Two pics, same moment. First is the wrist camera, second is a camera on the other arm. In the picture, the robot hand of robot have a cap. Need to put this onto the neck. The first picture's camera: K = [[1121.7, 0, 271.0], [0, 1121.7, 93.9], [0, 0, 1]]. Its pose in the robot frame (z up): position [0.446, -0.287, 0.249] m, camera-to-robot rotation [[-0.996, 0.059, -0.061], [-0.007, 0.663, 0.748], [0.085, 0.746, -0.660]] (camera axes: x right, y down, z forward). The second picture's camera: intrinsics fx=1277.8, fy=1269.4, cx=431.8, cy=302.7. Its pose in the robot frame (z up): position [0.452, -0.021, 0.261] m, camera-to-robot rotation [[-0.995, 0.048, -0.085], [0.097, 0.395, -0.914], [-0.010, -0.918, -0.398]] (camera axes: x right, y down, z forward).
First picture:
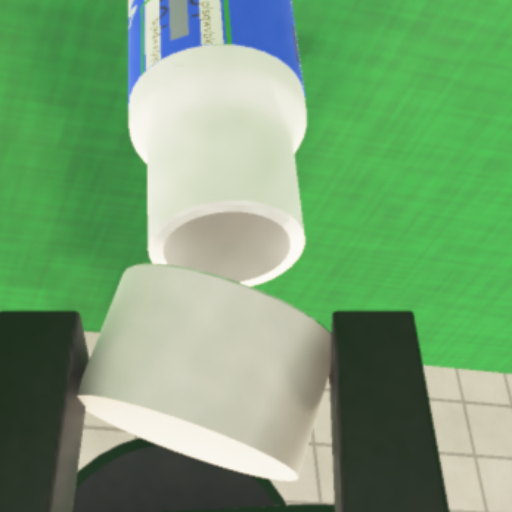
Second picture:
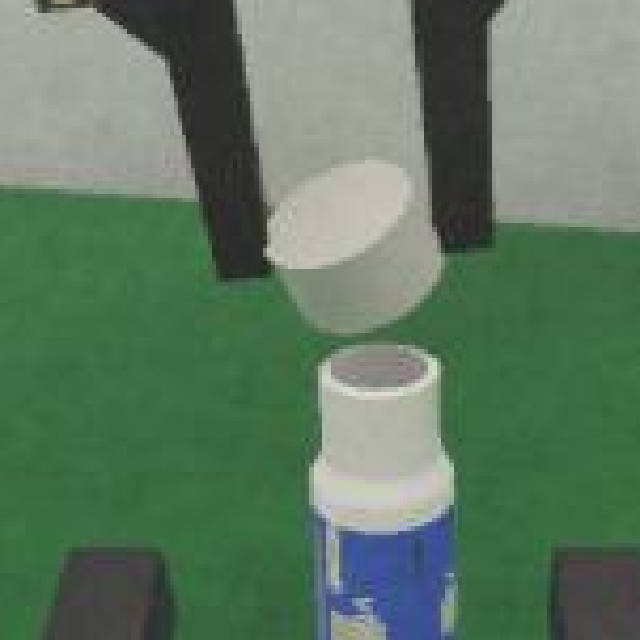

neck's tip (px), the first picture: [227, 249]
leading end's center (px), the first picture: [230, 309]
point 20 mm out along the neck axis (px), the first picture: [239, 421]
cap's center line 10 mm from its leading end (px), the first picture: [196, 408]
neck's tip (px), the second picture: [379, 368]
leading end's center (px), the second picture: [373, 279]
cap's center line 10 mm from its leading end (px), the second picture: [344, 228]
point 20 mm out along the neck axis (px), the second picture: [375, 237]
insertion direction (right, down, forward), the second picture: [0.01, 0.92, 0.40]
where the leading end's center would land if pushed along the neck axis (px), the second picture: [375, 349]
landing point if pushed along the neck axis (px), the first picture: [224, 216]

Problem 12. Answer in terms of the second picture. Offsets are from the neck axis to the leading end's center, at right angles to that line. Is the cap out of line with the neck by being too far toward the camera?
No

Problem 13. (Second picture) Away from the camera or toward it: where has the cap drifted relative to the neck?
Away from it

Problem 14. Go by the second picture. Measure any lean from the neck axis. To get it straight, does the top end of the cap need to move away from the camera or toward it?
Away

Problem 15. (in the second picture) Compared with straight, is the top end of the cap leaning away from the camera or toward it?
Toward

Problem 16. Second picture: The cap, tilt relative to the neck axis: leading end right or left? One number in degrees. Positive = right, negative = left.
22

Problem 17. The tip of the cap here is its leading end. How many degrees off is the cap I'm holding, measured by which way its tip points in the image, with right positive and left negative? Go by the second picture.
22°

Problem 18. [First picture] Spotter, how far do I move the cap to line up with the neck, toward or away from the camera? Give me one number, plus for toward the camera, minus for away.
-6.2 mm

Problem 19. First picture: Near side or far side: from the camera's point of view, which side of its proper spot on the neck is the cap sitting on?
Near side
